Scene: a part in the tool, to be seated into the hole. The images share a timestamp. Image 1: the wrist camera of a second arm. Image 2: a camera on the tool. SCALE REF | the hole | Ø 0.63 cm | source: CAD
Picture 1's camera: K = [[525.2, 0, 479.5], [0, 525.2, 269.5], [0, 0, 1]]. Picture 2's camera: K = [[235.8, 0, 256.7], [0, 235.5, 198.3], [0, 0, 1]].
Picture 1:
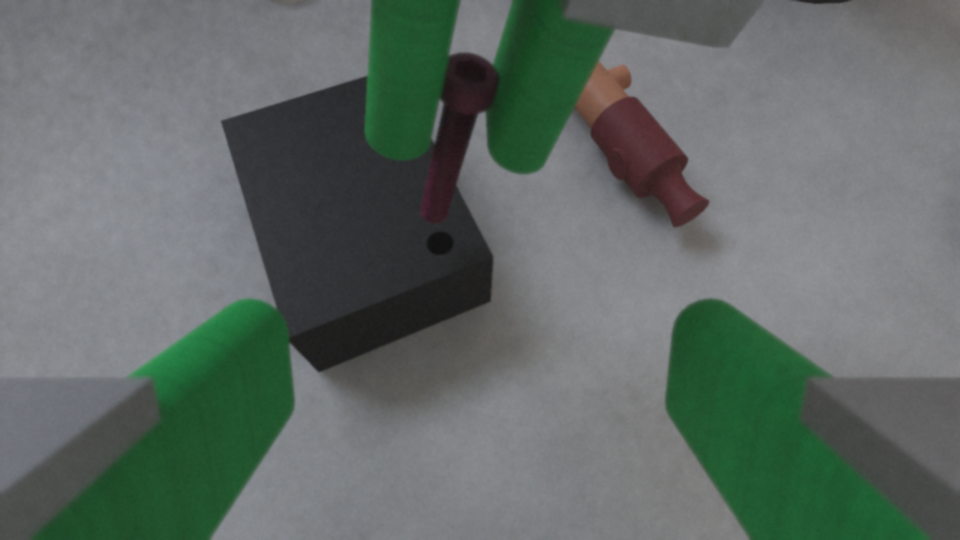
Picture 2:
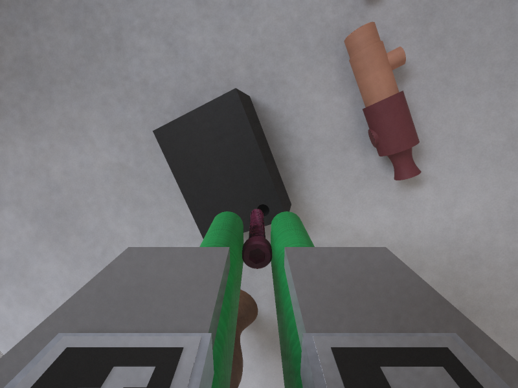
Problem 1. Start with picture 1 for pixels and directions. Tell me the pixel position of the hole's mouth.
(440, 243)

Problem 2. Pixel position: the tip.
(433, 212)

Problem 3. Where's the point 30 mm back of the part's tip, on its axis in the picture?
(460, 112)

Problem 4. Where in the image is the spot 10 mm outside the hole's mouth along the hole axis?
(437, 219)

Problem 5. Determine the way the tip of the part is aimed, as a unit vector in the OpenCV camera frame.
[-0.22, 0.46, 0.86]

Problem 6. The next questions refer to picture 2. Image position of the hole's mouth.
(263, 210)

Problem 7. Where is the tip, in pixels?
(257, 214)

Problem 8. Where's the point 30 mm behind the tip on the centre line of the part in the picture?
(257, 243)

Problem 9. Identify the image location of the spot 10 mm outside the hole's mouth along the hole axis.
(259, 217)

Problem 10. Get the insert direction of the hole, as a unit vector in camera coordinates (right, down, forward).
[0.22, -0.27, 0.94]

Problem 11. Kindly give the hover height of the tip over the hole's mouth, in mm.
11 mm

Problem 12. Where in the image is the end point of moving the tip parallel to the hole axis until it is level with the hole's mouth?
(261, 207)

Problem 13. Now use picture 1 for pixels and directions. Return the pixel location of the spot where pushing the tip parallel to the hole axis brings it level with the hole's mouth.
(436, 237)

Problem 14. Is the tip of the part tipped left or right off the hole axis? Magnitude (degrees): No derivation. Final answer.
Left, 12.5°

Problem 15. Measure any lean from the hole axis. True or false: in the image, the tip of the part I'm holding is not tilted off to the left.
False

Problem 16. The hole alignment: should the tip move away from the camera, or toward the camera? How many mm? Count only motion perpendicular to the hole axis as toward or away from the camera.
Toward, 1 mm

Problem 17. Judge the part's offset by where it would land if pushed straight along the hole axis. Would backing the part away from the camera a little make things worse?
Yes
